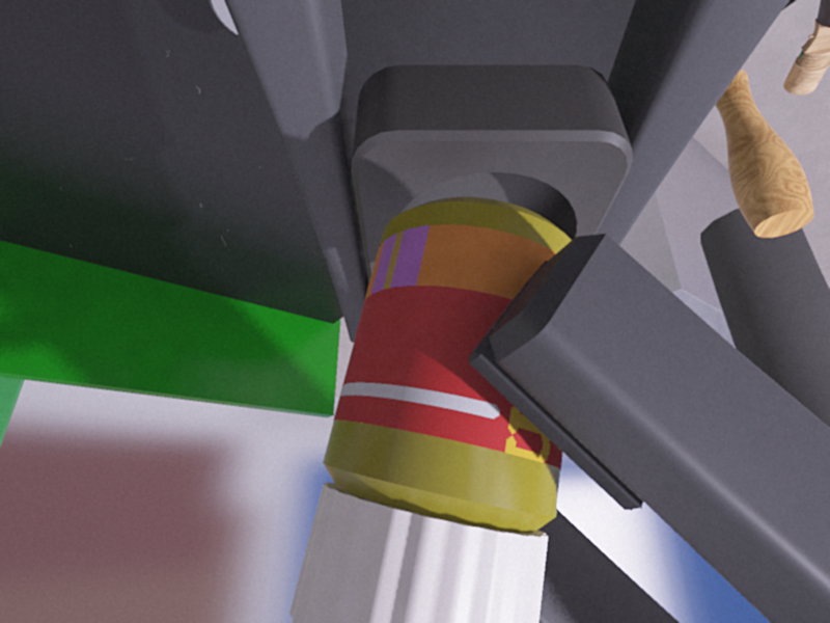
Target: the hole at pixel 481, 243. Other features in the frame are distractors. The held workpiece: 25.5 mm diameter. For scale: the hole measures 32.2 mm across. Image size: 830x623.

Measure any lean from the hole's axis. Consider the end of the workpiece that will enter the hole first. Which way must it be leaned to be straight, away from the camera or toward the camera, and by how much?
Away from the camera, 9°

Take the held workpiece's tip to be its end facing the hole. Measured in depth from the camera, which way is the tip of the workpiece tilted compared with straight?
Toward the camera

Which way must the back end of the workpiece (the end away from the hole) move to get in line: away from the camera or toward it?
Toward it

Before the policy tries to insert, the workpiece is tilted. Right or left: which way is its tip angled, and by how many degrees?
Right, 14 degrees

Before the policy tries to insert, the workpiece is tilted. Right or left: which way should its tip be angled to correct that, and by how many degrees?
Left, 14 degrees

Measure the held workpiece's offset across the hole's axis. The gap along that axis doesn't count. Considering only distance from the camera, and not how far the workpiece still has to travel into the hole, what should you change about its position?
Move it farther from the camera
